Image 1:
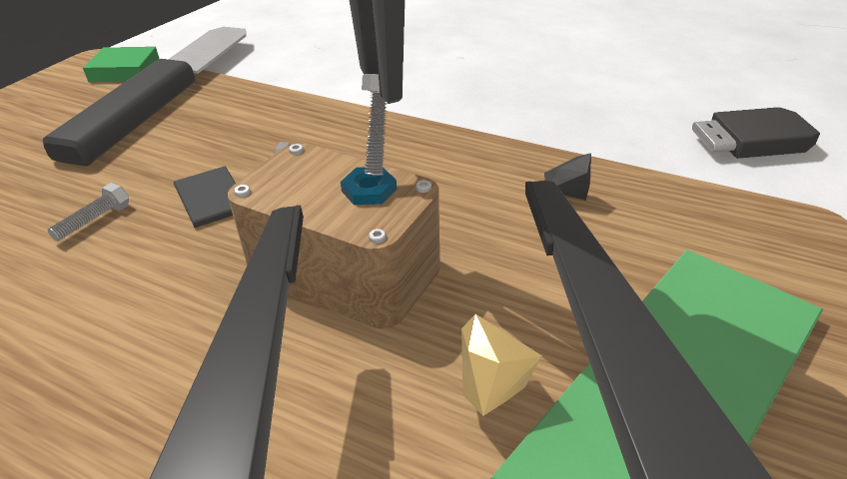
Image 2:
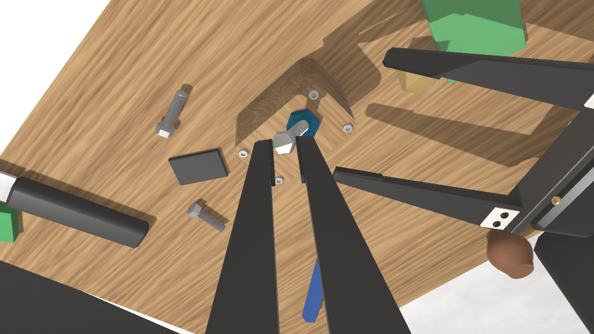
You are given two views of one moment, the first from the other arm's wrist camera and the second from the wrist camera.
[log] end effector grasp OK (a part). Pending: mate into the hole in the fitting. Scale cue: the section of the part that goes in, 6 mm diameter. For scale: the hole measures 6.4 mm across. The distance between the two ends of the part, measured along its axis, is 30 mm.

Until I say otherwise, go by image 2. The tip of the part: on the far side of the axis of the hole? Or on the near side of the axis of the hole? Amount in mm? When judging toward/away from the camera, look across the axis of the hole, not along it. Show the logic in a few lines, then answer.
Image 2: leading end at (303, 125), hole at (303, 127)
Image 1: leading end at (373, 174), hole at (368, 179)
Let g be the gap along the axis, d the offset away from image 2's camera, and s the offset to the right in image 2
s ≈ 0.1 mm
In image 2 it looks -0.8 mm out along the axis: 0.55 g + 0.83 d = -0.8
In image 1 it looks 1.6 mm out along the axis: 0.83 g - 0.2 d - 0.52 s = 1.6
Solving: g = 1.5 mm, d = -2.0 mm
=> near side, 2.0 mm
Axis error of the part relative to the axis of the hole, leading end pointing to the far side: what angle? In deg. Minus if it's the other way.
+20
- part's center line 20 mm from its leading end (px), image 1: (378, 108)
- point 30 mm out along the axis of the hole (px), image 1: (358, 90)
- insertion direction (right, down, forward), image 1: [0.02, 0.77, 0.64]
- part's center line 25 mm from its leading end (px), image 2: (285, 141)
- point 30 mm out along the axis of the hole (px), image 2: (310, 164)
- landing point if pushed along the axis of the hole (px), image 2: (303, 123)
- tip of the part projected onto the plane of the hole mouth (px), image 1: (373, 177)
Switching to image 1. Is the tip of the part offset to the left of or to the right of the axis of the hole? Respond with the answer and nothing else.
right
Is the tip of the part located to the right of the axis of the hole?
yes
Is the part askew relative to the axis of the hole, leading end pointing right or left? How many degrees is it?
left, 10 degrees
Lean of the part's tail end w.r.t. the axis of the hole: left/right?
right
